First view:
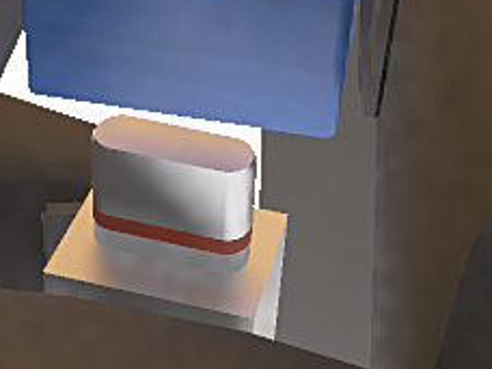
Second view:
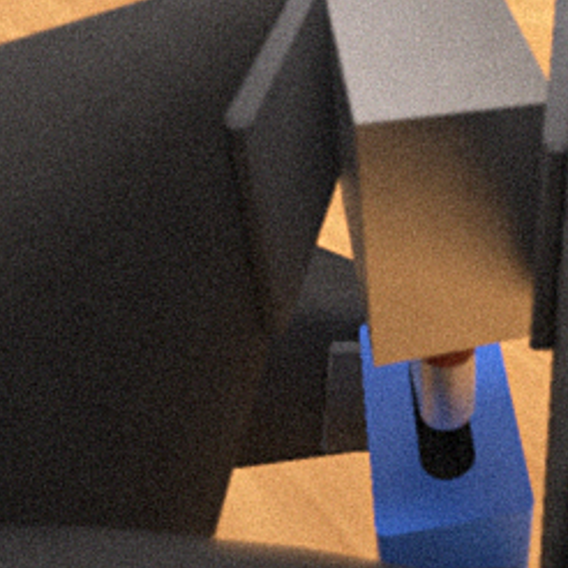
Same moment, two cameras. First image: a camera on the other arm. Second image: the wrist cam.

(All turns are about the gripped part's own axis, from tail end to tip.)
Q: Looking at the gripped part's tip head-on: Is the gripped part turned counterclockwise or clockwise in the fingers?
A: clockwise
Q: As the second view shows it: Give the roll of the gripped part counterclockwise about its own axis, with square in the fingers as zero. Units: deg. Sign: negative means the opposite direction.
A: 18.9
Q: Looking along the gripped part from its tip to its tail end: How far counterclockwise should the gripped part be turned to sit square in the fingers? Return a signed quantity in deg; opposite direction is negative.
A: 18.9
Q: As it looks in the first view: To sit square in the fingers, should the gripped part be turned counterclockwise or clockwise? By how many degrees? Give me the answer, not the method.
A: counterclockwise, 18.9 degrees
